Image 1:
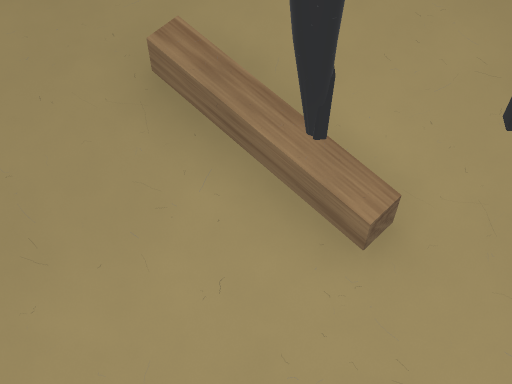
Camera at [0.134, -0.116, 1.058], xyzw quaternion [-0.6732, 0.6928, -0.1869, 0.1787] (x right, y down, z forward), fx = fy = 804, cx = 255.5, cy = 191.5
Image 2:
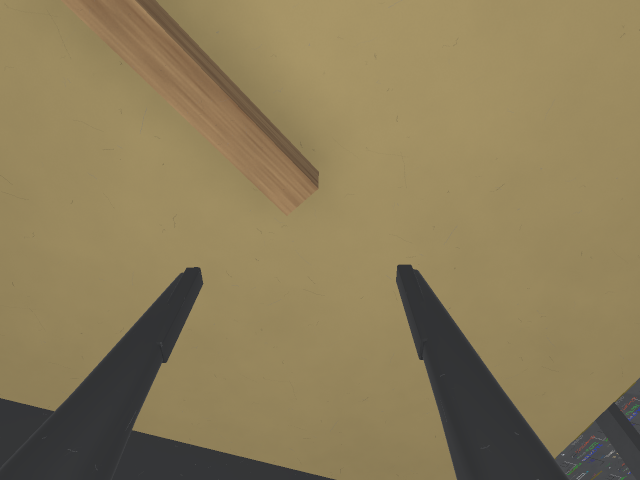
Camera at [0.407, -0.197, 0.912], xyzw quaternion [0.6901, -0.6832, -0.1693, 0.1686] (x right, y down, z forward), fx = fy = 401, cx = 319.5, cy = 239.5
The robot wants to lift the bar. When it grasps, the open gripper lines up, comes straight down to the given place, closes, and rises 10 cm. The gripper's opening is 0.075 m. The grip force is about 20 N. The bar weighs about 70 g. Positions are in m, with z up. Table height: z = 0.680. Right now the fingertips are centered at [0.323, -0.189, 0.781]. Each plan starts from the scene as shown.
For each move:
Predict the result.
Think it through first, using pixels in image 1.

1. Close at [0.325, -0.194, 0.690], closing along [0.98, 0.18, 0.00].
Open fingertips: [371, 163] and [414, 289]
Their height above the table: 0.010 m
Way in: clear.
The fingers overlap it by 0.019 m from their tips.
They only catch its edge, so the first finger pushes it aside.
Answer: A finger catches its edge, and pushes it aside.

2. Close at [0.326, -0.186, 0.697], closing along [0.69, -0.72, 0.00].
Open fingertips: [329, 265] and [424, 173]
Their height above the table: 0.017 m
Way in: clear.
The fingers overlap it by 0.013 m from their tips.
Width at the pads: 0.023 m
Once gripped, the pads press on it head-on.
Weight: about 70 g
Center of mass: [266, 127], 0.080 m horizontally from the middle of where it's gripped
The pads can hold that.
Answer: It's held firmly, and lifts cleanly.

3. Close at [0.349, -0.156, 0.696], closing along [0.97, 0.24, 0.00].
Open fingertips: [295, 124] and [340, 242]
Their height above the table: 0.016 m
Way in: a finger hits the bar at [288, 104].
Answer: A finger hits the bar on the way in.

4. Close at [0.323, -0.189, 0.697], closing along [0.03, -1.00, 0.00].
Open fingertips: [312, 225] and [459, 218]
Their height above the table: 0.017 m
Way in: clear.
The fingers overlap it by 0.012 m from their tips.
They only catch its edge, so the first finger pushes it aside.
Answer: A finger catches its edge, and pushes it aside.

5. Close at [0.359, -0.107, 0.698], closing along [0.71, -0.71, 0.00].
Open fingertips: [172, 211] and [272, 123]
Their height above the table: 0.018 m
Way in: a finger hits the bar at [283, 109].
Answer: A finger hits the bar on the way in.

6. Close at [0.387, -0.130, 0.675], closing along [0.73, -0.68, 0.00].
Open fingertips: [220, 186] and [306, 103]
Their height above the table: -0.005 m
Way in: a finger hits the table at [317, 96].
Answer: A finger hits the table on the way in.
